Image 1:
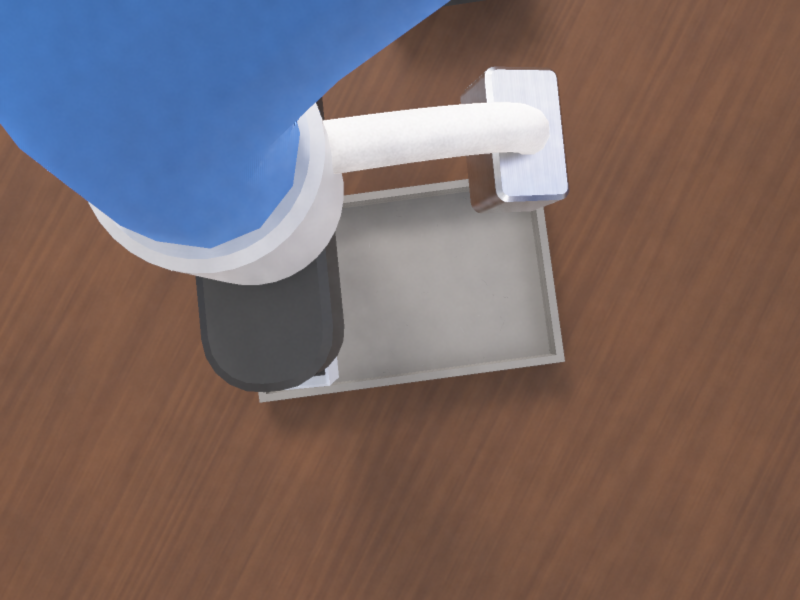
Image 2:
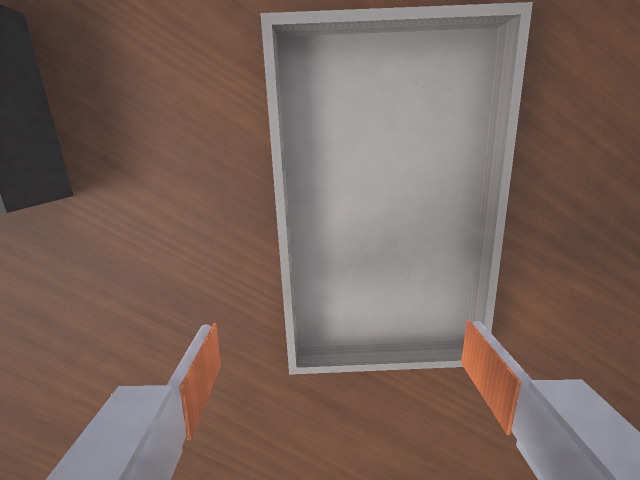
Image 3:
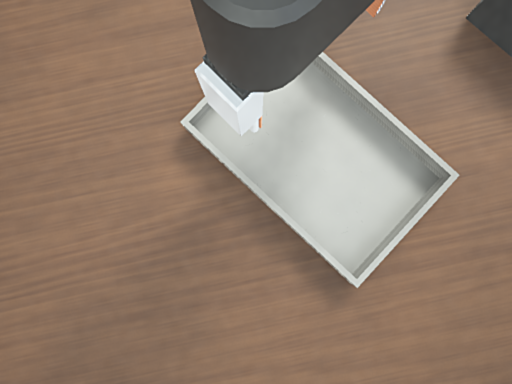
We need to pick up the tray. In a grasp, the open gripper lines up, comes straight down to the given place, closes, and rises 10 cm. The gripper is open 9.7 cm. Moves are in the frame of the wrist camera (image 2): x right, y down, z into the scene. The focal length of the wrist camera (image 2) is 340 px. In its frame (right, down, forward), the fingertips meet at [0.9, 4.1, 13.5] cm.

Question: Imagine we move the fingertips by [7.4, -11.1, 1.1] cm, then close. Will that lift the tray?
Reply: Yes
